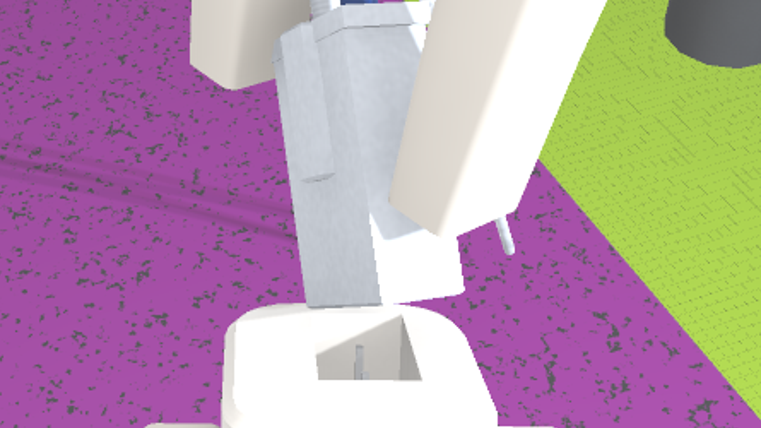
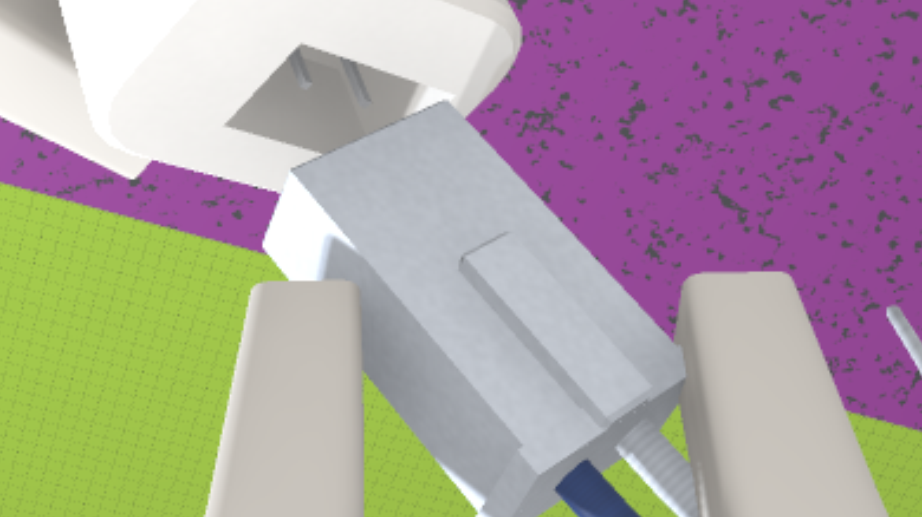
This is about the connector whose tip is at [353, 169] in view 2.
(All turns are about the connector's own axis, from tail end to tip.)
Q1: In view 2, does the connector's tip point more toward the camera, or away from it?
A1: away
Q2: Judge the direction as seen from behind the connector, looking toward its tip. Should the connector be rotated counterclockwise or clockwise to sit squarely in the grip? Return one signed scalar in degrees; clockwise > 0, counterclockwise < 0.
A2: -21
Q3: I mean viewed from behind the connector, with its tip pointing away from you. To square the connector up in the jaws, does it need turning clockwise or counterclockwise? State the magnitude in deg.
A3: 21° counterclockwise
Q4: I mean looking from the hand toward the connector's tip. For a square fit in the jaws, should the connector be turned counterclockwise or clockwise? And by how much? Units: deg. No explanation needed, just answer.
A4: 21° counterclockwise
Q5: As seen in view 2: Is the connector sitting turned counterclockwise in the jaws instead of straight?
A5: no
